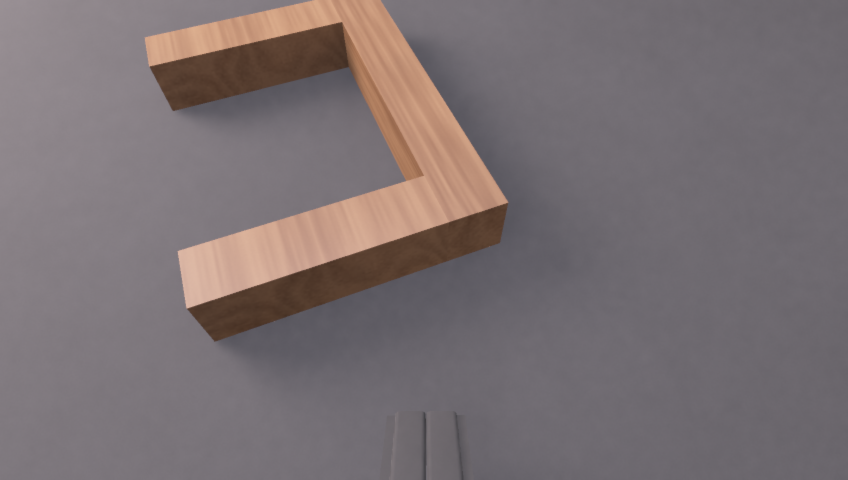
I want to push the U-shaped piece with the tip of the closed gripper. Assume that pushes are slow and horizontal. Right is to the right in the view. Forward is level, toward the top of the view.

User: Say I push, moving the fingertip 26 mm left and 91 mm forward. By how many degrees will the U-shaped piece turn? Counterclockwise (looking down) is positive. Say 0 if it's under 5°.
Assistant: 0

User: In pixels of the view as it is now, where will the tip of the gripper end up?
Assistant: (364, 209)

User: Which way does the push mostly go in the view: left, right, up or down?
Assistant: up

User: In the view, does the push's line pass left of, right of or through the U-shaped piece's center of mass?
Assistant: Through it
